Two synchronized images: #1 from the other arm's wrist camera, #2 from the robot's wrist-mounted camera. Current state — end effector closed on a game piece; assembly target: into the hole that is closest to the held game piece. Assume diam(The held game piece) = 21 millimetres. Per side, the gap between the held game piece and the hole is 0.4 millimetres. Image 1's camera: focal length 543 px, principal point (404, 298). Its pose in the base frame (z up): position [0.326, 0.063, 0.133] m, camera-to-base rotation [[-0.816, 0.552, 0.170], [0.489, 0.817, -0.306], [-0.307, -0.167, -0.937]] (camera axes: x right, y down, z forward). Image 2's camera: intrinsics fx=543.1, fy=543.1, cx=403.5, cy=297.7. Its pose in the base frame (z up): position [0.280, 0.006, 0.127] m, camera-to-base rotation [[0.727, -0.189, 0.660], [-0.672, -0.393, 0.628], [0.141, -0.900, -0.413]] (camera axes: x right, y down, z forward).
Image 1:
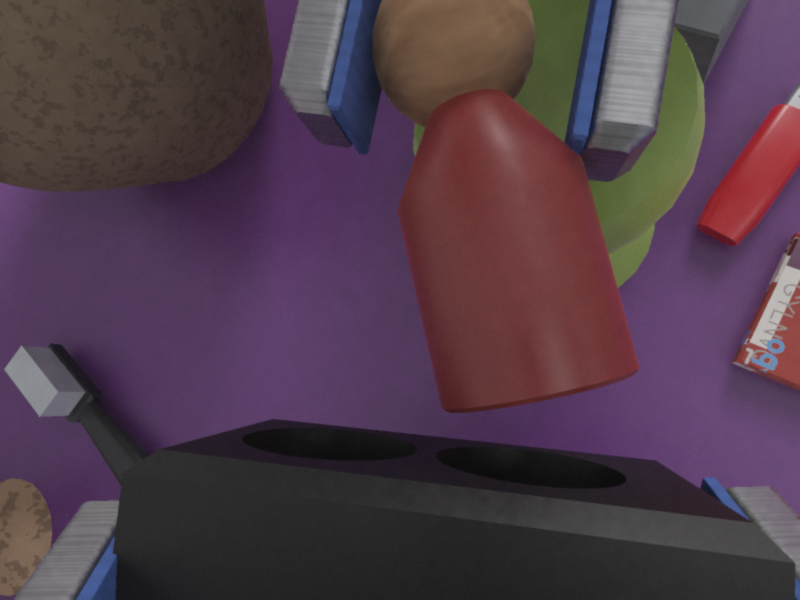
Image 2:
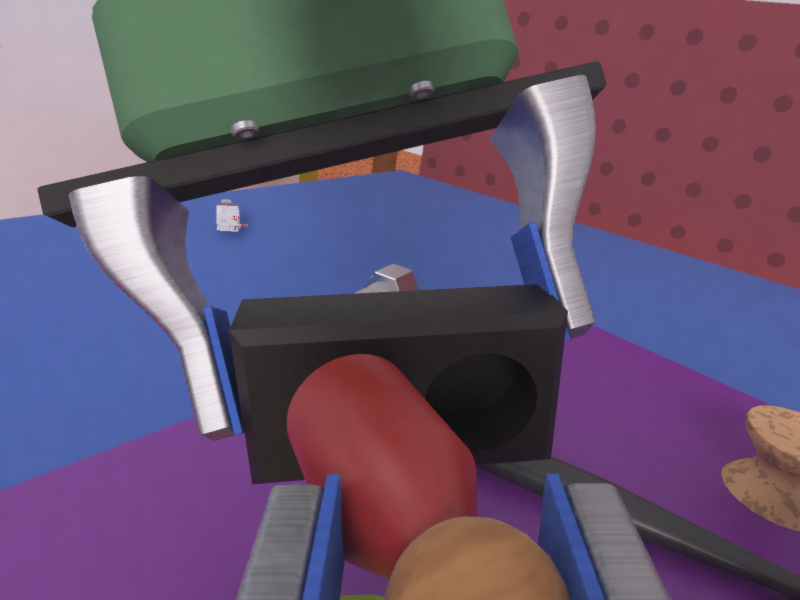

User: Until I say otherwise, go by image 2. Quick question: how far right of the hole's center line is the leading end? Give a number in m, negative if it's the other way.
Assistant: -0.0003

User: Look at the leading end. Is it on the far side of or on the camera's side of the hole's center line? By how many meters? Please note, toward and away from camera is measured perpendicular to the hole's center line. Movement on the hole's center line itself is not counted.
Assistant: 0.0067 m to the camera's side

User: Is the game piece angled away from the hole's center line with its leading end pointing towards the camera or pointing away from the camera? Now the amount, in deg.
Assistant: 2 degrees away

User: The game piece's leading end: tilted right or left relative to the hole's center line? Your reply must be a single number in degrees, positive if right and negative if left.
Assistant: -17

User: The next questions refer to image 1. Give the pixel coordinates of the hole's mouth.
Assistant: (527, 464)

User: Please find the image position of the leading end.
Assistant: (537, 391)

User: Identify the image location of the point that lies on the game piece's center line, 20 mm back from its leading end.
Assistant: (493, 215)

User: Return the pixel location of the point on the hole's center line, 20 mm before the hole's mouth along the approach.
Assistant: (537, 296)

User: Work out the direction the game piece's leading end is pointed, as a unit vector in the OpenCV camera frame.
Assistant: [0.22, 0.97, -0.12]

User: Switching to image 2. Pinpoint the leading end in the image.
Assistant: (350, 411)

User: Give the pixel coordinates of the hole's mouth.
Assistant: (352, 413)

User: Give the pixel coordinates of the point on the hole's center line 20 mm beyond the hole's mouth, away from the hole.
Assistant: (355, 490)

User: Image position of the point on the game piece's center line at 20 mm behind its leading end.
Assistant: (397, 488)

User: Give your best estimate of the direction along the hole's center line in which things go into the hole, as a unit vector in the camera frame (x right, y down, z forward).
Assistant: [-0.11, -0.38, 0.92]

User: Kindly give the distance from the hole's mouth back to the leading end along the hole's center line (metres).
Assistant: 0.0090

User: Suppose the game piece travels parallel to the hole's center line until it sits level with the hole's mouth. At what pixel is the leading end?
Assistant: (349, 382)

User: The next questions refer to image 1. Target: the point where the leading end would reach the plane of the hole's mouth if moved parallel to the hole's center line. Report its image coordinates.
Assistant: (532, 476)

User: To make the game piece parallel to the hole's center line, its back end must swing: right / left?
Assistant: right

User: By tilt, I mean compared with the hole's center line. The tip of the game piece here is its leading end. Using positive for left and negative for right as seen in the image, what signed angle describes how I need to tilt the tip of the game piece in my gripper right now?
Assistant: 17°
